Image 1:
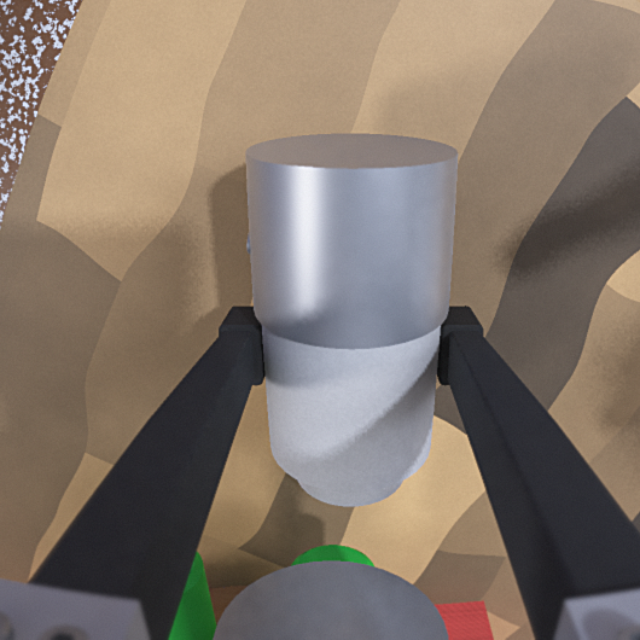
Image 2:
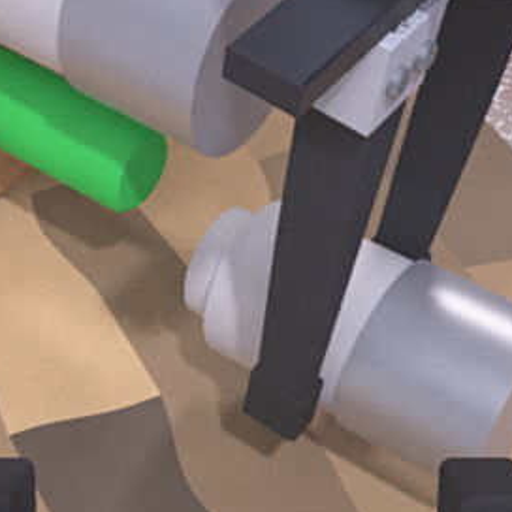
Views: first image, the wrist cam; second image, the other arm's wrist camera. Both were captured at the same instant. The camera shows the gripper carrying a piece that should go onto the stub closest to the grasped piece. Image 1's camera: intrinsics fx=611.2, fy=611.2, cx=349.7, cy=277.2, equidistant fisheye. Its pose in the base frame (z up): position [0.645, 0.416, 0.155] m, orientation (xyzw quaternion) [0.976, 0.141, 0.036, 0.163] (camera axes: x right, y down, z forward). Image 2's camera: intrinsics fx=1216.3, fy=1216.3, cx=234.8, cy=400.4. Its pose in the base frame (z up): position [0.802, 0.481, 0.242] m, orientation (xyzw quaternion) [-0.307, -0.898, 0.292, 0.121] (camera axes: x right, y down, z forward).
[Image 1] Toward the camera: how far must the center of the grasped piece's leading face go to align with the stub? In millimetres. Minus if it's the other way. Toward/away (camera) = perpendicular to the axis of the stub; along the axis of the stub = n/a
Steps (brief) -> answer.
Image 1: leading end at [350, 471], stub at [332, 569]
Image 2: leading end at [217, 259], stub at [143, 171]
Let g be the gap along the axis, d the offset away from image 1's camera, and s the offset to the right in image 1
s ≈ 4.8 mm
In image 1 it looks 24.7 mm out along the axis: 0.69 g + 0.73 d - 0.02 s = 24.7
In image 2 it looks 10.2 mm across the axis (down is positive): 0.65 d + 0.76 s = 10.2
Solving: g = 25.3 mm, d = 10.1 mm
=> 10.1

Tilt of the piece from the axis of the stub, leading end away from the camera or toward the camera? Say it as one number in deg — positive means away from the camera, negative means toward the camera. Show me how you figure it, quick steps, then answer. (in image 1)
Leading end at [350, 471]
50 mm back along its center line: [351, 285]
If it were straight, that would be at [351, 282]
The difference has a component of 3.3 px toward the camera
At about 1.6 px/mm, that's 3.3 / 1.6 = 2.1 mm
Its tail end leans asin(2.1 / 50) = 2° that way, so its leading end points away from the camera
=> 2

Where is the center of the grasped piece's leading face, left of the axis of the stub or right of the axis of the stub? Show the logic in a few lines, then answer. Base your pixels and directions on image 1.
Leading end at [350, 471], stub at [332, 569]
Gap along the axis ≈ 25.4 mm
Pushed straight on, it lands at [350, 543]
Its miss has a component of 18.0 px right
Scale that way ≈ 3.77 px/mm
Offset = 18.0 / 3.77 = 4.8 mm
=> Right
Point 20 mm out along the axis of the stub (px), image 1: [331, 513]
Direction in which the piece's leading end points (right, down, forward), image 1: [0.00, 0.93, 0.37]
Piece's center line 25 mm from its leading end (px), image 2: [306, 304]
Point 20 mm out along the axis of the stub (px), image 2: [211, 207]
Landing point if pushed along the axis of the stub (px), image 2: [132, 213]

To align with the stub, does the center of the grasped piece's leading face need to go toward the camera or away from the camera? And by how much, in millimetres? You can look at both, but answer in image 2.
4.7 mm toward

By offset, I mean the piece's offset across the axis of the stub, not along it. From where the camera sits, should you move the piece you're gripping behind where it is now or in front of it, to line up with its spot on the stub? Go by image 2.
In front
